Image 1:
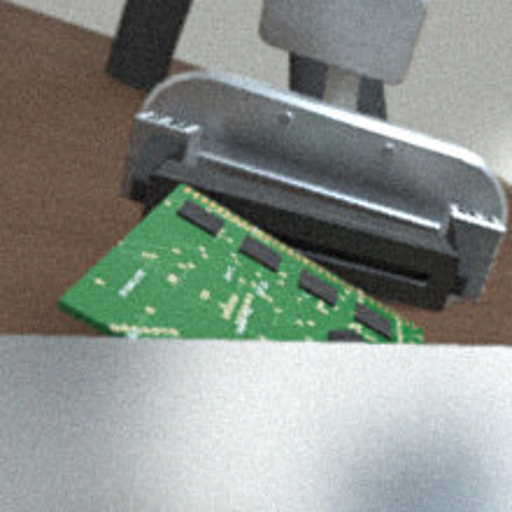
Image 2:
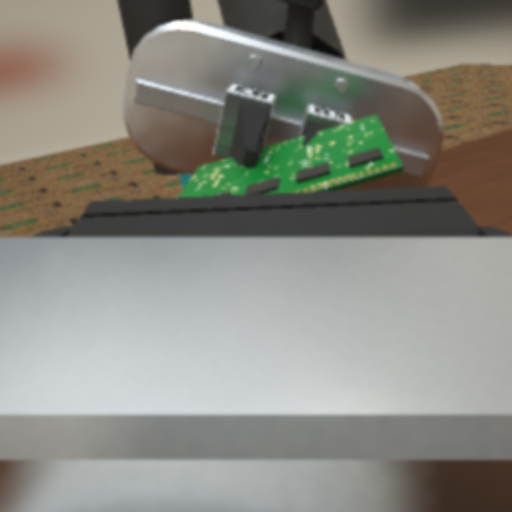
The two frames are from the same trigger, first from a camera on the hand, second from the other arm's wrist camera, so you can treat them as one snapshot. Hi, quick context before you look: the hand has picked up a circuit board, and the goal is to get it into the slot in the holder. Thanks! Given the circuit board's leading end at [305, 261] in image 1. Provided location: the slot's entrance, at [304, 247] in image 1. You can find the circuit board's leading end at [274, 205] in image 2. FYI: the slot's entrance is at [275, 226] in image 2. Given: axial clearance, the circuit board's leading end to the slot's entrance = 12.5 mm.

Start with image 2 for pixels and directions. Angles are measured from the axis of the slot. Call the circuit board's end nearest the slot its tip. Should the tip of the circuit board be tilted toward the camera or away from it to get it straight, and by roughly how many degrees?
Away from the camera, 4°
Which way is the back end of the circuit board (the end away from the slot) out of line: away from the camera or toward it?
Away from the camera
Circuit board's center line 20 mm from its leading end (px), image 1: [297, 292]
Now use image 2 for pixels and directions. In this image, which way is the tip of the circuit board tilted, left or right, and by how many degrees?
Left, 5 degrees
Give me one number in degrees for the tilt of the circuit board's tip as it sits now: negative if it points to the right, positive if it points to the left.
+5°
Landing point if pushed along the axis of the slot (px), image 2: [275, 226]
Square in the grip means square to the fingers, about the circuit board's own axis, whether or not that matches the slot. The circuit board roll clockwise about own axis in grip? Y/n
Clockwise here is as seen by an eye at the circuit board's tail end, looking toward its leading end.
Yes
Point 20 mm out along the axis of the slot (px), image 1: [306, 270]
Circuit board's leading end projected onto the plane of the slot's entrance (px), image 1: [304, 247]
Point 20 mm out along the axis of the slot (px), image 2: [272, 194]
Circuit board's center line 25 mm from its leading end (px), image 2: [280, 177]
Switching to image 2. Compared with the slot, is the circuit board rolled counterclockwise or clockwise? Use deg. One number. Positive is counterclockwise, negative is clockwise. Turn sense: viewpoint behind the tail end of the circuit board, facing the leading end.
-16
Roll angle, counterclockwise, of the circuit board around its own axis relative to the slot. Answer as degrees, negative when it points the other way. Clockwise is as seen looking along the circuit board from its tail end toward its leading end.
-16
